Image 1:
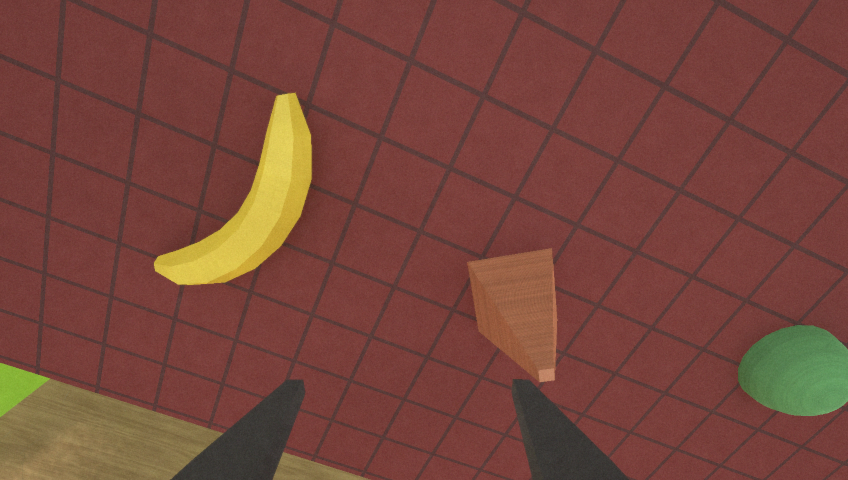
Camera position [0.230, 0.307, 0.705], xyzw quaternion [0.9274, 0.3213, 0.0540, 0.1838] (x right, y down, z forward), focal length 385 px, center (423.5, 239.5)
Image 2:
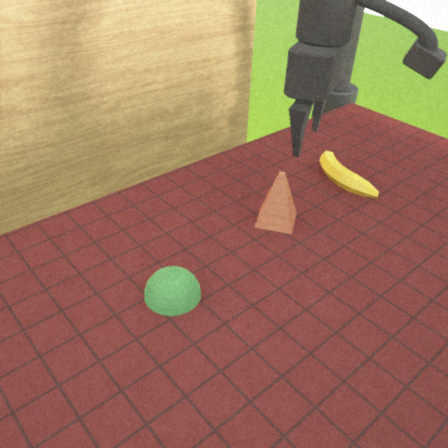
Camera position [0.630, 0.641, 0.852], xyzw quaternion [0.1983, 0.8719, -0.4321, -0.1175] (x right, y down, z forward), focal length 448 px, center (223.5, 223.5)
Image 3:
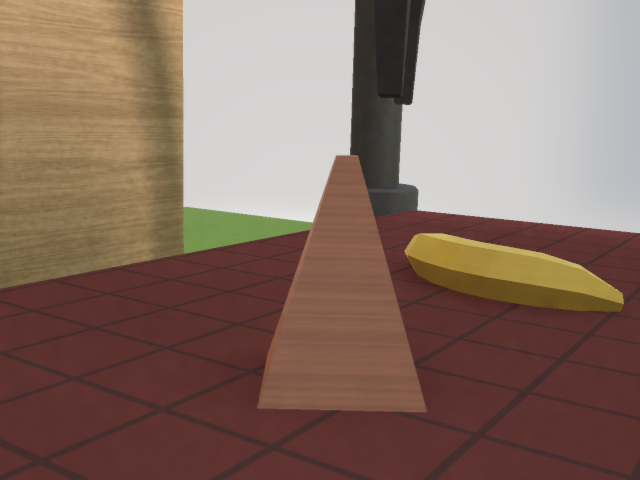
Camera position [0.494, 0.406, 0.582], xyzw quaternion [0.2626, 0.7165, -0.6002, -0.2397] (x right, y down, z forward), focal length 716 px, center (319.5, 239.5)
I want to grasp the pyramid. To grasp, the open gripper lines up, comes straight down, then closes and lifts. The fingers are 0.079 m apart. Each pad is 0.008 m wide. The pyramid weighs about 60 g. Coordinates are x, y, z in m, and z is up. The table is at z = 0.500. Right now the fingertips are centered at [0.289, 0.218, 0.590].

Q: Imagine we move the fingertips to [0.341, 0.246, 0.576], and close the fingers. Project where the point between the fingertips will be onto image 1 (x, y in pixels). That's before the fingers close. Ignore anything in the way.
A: [547, 381]

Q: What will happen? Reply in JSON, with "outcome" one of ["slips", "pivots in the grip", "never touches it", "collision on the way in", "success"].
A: {"outcome": "never touches it"}

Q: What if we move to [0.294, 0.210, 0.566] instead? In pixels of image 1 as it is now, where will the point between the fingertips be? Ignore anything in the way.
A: [410, 362]

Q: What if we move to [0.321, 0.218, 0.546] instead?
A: [463, 353]

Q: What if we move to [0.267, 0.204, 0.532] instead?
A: [365, 300]

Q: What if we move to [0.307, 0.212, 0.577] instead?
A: [435, 393]

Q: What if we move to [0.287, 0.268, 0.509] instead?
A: [469, 216]

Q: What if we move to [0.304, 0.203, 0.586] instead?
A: [416, 420]

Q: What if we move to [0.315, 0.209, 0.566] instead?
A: [444, 387]

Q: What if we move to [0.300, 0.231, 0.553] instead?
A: [448, 323]
